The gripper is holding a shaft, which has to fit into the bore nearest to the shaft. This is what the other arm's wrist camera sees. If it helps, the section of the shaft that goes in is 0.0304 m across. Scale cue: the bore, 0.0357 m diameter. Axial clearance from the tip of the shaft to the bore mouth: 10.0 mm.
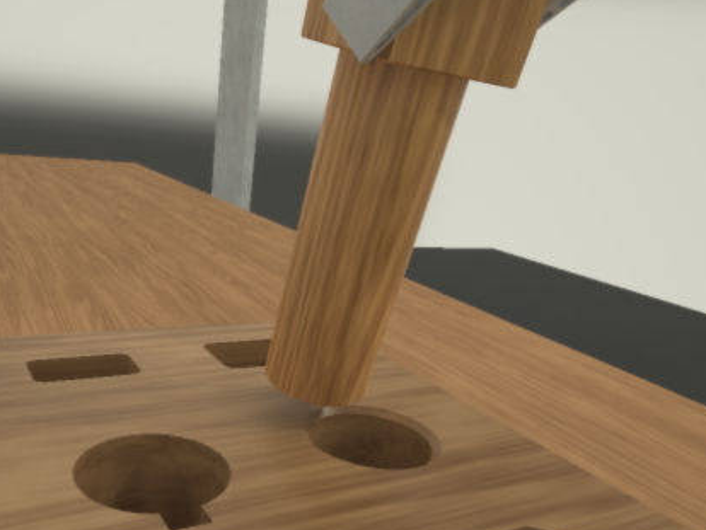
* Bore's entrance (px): [370, 434]
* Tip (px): [314, 378]
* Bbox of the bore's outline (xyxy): [309, 407, 434, 465]
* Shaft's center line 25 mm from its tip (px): [336, 301]
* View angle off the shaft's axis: 62.2°
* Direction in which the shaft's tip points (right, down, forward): [-0.20, 0.83, 0.52]
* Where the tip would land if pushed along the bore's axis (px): [310, 408]
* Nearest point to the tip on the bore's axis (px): [376, 402]

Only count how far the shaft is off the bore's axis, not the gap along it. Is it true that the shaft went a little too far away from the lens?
Yes

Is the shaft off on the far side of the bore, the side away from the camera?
Yes

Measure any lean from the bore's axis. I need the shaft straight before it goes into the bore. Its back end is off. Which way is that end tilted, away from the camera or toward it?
Toward the camera.

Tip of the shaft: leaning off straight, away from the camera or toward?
Away
